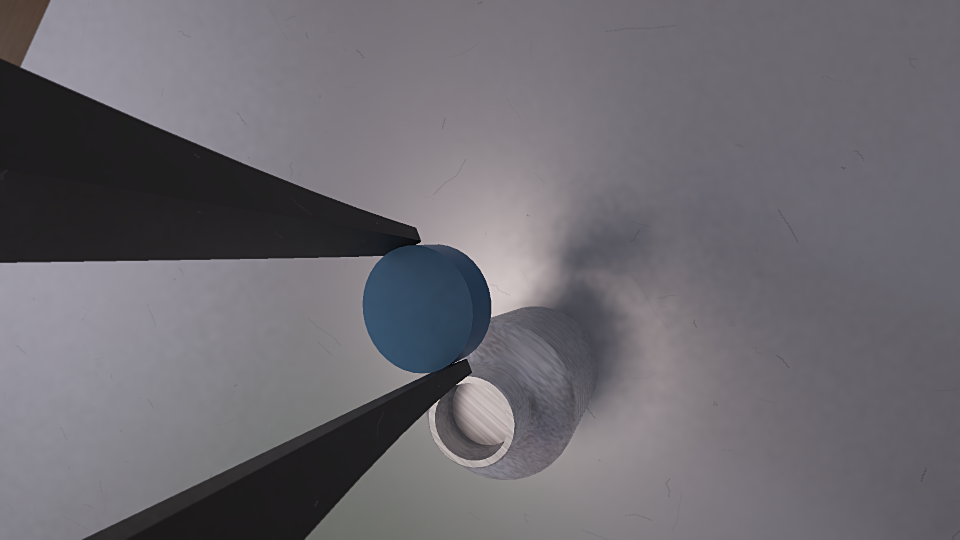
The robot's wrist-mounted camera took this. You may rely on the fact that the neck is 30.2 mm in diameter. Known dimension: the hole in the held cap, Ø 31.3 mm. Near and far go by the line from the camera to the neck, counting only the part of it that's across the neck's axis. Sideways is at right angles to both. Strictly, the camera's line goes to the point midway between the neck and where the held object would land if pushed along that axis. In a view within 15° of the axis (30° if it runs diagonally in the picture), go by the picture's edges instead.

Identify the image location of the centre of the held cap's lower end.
[437, 303]
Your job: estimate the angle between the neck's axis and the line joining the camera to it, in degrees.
26°
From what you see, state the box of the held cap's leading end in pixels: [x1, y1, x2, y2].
[387, 244, 491, 363]
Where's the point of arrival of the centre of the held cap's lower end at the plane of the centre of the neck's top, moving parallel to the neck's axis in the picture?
[453, 301]
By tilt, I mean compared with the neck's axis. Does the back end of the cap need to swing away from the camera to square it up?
No
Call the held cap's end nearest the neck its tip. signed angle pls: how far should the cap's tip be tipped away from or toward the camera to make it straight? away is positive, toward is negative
+7°
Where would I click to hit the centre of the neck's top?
[470, 421]
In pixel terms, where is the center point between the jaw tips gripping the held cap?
[430, 305]
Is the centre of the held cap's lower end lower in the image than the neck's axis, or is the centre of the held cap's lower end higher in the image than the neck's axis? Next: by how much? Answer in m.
higher, 0.0368 m
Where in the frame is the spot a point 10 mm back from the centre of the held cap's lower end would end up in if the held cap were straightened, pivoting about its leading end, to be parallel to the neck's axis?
[423, 306]
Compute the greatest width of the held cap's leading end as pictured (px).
119 px
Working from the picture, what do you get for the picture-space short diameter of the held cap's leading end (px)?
103 px
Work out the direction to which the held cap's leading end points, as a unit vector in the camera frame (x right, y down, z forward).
[0.42, -0.07, 0.90]
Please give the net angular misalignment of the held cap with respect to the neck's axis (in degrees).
7°
